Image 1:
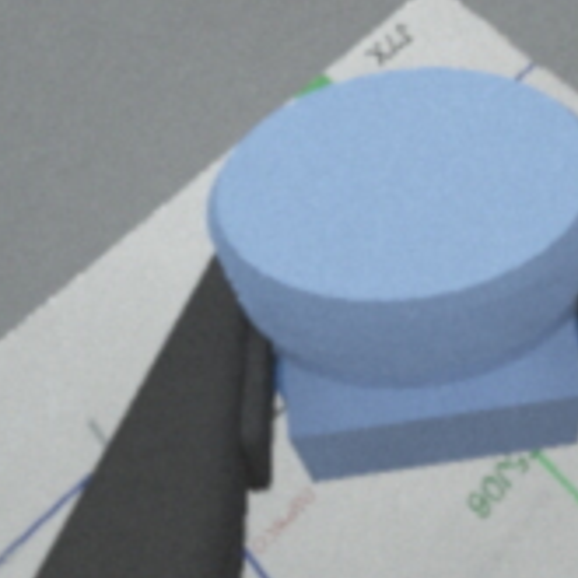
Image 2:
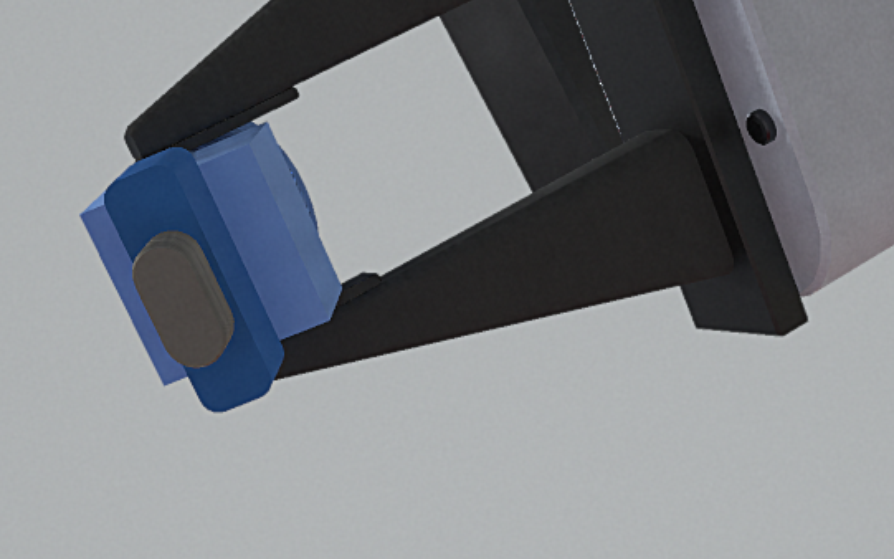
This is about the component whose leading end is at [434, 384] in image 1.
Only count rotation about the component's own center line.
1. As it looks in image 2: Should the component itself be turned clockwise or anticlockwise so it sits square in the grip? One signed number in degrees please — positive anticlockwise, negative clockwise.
0

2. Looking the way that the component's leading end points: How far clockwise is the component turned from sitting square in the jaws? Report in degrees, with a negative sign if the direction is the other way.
0

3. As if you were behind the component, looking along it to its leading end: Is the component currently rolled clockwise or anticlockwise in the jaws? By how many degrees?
0°
